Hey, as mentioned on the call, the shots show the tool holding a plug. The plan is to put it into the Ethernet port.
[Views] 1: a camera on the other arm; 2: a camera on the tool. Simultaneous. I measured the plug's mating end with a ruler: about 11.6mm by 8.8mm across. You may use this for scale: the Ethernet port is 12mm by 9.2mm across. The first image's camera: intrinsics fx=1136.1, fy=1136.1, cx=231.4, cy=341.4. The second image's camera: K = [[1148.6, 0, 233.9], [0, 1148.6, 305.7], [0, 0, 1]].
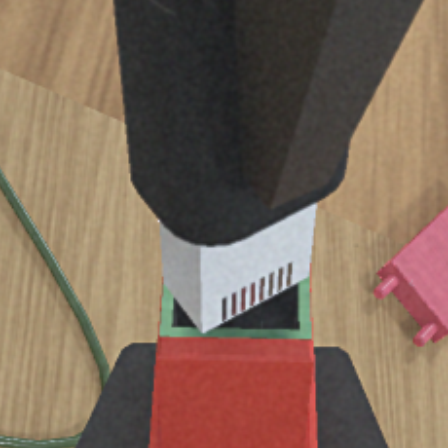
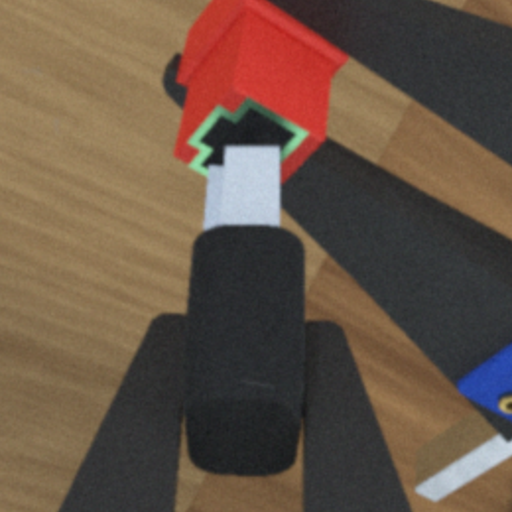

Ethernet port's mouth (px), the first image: (236, 300)
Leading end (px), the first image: (236, 281)
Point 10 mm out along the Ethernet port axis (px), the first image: (237, 227)
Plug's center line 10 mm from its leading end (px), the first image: (237, 211)
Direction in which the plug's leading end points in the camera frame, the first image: [-0.01, 0.55, 0.84]
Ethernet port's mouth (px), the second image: (247, 149)
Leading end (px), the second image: (253, 179)
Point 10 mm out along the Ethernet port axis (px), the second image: (238, 203)
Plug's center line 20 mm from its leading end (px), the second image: (247, 302)
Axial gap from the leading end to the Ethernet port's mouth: 4.5 mm
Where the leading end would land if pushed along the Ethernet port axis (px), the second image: (257, 155)
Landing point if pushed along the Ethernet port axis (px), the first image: (235, 312)
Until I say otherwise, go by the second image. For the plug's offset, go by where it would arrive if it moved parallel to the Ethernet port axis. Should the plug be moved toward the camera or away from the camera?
toward the camera
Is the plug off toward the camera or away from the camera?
away from the camera
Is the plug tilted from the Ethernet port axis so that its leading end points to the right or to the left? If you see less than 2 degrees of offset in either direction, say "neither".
Left
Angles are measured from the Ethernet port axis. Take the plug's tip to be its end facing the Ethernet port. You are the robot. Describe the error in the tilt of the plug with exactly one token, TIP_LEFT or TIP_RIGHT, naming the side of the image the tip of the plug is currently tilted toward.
TIP_LEFT
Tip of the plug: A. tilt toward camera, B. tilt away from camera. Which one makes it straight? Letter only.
B
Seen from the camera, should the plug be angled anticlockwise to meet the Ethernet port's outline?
No
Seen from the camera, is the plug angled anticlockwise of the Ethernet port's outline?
Yes
